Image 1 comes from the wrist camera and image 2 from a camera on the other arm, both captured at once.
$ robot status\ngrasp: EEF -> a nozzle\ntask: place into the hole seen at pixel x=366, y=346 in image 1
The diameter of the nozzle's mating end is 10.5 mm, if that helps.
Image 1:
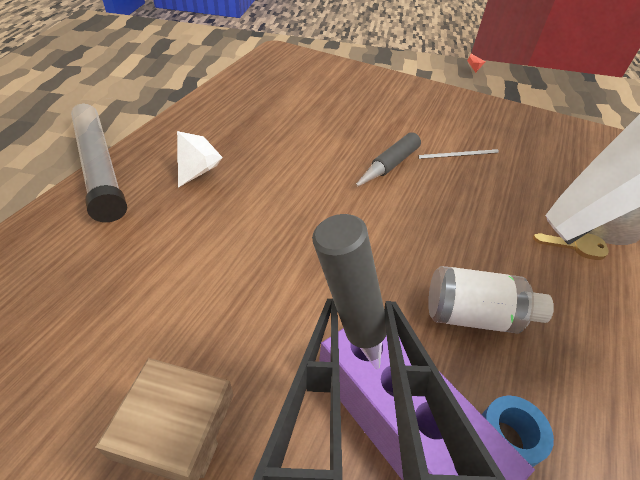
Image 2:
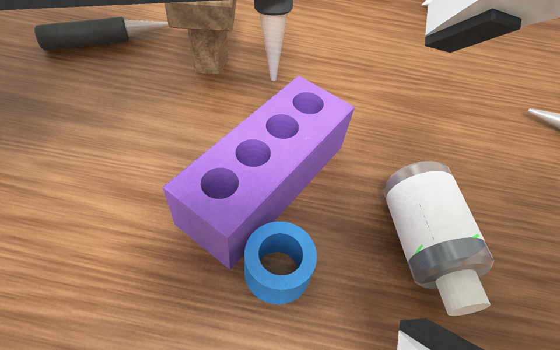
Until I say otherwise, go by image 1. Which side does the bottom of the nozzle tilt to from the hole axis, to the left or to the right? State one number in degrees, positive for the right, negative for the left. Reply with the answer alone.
15
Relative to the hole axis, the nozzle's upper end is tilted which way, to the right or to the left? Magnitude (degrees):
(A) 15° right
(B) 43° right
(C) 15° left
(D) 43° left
C
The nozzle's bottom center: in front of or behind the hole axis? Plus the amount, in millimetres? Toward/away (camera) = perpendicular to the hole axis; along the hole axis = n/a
16.1 mm in front
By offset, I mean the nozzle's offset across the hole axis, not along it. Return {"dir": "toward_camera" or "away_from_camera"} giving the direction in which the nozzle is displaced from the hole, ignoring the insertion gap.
{"dir": "toward_camera"}
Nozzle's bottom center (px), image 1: (377, 366)
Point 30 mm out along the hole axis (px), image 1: (377, 306)
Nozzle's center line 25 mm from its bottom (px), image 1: (367, 332)
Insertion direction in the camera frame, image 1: [-0.05, 0.68, 0.73]
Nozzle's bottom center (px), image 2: (273, 79)
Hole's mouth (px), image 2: (308, 102)
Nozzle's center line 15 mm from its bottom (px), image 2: (273, 42)
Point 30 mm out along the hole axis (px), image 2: (319, 44)
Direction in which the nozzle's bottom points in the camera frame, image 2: [-0.01, 0.78, 0.63]
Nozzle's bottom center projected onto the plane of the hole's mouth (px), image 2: (271, 108)
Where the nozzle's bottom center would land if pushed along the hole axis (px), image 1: (371, 385)
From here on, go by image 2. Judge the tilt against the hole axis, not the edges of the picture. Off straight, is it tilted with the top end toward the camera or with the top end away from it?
Top away
